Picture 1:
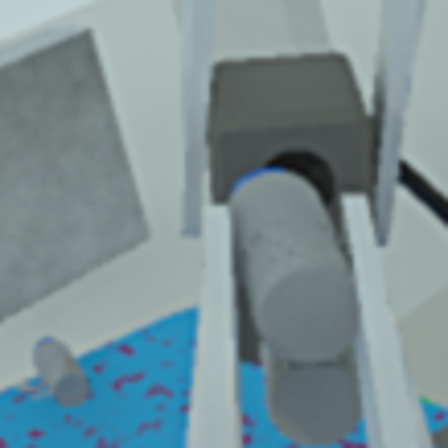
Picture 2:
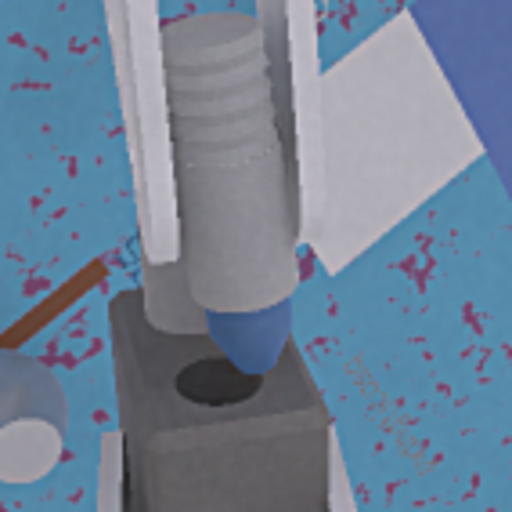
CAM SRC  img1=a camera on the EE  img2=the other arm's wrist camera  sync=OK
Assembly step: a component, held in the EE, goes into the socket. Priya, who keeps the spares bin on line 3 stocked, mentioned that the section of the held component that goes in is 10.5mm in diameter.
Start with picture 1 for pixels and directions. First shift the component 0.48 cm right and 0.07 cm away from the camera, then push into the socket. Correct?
No. Swing the component's rear end 6° left, pivoting on its tip. Then make that move, and guide it straight in.
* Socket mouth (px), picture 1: x=296, y=186
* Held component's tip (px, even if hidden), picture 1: x=262, y=190
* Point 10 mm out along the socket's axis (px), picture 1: x=300, y=210
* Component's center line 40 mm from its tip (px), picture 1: x=306, y=303
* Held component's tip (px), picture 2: x=256, y=363
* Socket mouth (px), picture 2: x=218, y=380
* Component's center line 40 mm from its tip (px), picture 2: x=210, y=63
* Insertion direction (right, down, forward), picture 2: [0.08, 0.87, 0.49]
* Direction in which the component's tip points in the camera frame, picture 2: [0.18, 0.85, 0.50]
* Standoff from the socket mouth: 0.21 cm
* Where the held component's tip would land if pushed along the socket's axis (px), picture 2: x=257, y=377
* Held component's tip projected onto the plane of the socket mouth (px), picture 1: x=262, y=185
